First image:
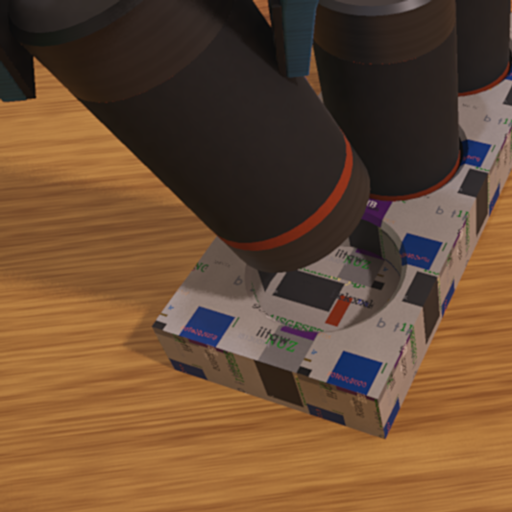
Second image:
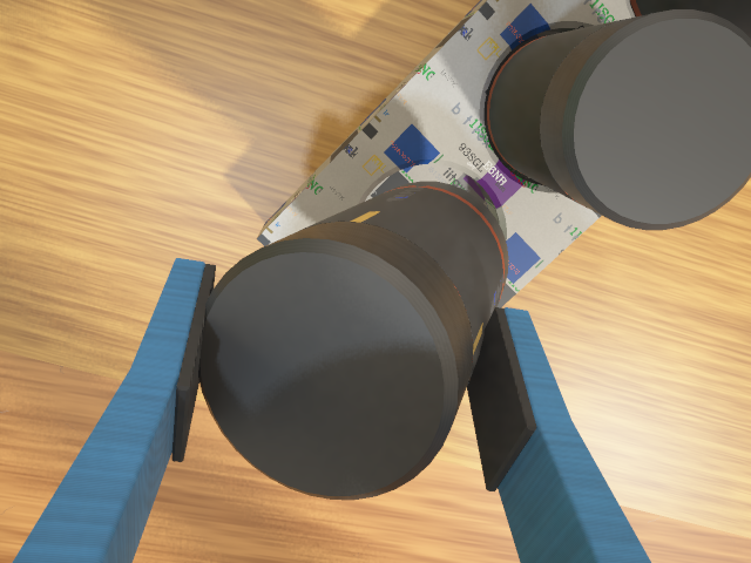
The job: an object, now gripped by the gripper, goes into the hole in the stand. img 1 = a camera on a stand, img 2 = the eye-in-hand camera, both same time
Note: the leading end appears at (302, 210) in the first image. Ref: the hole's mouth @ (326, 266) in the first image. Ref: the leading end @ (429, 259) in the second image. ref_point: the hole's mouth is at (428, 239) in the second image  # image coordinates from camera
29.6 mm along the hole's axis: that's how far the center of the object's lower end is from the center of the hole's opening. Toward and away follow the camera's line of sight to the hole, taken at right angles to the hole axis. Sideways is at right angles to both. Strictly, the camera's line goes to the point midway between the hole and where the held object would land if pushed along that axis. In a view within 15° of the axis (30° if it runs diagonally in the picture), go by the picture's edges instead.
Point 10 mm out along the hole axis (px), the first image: (321, 247)
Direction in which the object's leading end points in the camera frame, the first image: [0.33, 0.50, 0.80]
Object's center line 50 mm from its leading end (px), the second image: (388, 303)
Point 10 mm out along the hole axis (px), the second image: (432, 245)
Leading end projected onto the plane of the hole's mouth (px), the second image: (419, 237)
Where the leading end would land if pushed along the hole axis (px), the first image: (316, 268)

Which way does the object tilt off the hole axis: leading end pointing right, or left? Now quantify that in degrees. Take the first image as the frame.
Right, 18.9°

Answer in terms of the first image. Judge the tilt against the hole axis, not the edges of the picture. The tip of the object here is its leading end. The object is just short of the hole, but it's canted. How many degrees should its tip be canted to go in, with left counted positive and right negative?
+18.9°

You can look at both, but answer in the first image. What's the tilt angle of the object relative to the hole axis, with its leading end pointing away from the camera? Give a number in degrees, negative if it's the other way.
0.6

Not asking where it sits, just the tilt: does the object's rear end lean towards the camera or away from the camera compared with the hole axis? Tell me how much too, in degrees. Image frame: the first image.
Towards, 0.6°

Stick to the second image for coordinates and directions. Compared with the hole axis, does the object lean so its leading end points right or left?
Right

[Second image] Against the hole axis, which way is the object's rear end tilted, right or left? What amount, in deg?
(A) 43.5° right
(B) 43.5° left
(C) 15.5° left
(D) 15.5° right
C

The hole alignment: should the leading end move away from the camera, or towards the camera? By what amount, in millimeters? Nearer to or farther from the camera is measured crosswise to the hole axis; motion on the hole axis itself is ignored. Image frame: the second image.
Away, 2.1 mm

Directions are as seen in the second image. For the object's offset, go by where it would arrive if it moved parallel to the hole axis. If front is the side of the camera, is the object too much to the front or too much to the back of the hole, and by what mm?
Too much to the front, 2.1 mm.
